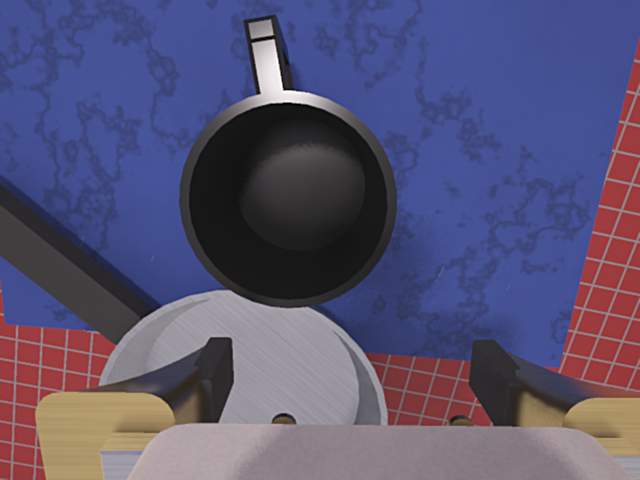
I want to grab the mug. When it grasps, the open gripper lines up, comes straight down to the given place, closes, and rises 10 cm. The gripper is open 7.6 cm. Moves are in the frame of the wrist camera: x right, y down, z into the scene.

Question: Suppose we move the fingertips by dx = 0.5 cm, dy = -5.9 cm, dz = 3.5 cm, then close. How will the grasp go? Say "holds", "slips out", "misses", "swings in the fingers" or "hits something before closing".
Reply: holds

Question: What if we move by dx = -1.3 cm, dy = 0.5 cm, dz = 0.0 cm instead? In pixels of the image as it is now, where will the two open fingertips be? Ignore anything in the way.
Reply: [192, 376] and [429, 378]

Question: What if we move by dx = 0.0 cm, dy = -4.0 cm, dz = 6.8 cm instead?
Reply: [263, 237] and [417, 238]
